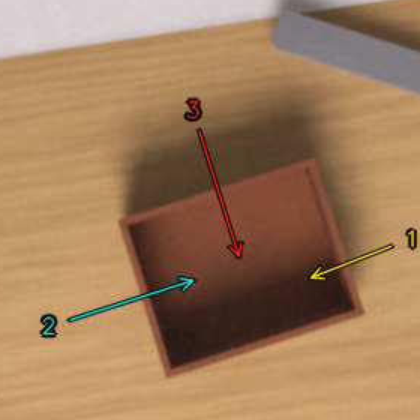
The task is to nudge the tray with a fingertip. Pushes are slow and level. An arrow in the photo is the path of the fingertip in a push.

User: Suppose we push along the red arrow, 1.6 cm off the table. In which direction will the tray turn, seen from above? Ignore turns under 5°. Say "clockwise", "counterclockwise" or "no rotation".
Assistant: no rotation
